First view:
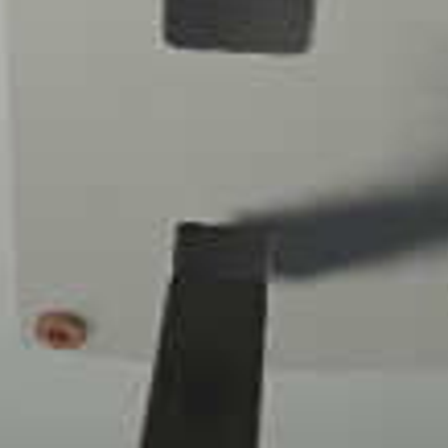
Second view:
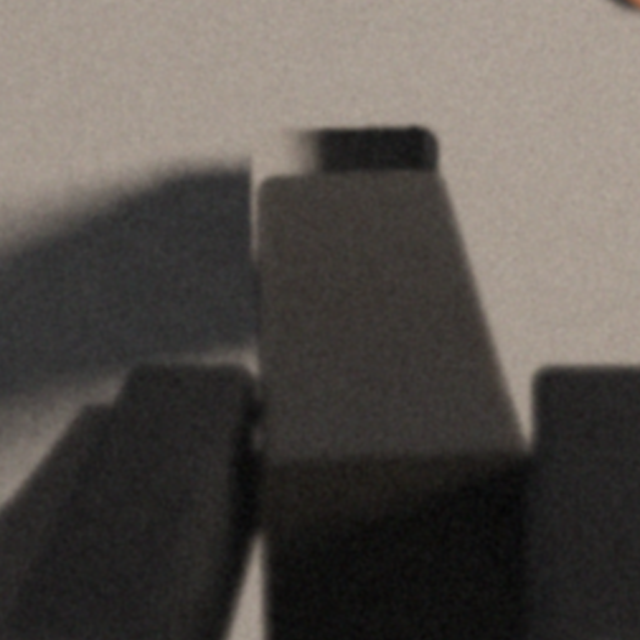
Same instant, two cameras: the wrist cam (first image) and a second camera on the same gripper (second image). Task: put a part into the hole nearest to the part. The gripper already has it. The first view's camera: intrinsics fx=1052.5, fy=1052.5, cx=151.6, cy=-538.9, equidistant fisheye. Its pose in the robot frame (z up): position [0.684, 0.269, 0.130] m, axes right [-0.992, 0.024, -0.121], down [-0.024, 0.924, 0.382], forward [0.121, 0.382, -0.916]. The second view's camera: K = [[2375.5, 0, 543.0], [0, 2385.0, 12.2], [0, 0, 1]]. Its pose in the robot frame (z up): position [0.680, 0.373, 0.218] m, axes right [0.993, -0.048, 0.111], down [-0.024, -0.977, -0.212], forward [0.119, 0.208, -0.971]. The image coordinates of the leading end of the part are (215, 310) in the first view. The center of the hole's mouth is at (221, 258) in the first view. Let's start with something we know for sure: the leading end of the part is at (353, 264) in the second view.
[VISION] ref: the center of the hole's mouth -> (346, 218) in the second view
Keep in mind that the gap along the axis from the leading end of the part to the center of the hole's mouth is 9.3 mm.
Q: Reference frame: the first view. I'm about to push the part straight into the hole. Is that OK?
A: Yes. It's lined up and straight, so guide it straight in.
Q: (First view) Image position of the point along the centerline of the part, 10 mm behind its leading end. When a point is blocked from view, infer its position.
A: (208, 372)
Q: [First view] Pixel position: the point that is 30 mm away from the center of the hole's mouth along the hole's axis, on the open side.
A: (199, 447)
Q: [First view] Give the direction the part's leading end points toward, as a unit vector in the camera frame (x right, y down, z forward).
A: [0.12, 0.01, 0.99]
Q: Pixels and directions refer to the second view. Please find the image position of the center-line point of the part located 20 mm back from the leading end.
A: (371, 387)
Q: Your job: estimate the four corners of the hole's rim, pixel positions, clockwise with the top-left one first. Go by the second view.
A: (249, 130), (439, 124), (441, 305), (254, 312)
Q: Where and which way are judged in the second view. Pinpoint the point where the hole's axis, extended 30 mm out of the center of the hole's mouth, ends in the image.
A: (371, 393)
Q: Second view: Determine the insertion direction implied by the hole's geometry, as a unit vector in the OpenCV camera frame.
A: [-0.12, -0.19, 0.97]
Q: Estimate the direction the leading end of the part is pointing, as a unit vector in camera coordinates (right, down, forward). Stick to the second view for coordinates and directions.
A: [-0.12, -0.19, 0.97]
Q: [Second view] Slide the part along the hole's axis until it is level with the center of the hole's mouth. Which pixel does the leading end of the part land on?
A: (346, 218)
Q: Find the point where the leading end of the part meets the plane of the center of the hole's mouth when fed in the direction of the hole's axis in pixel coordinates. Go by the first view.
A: (221, 258)
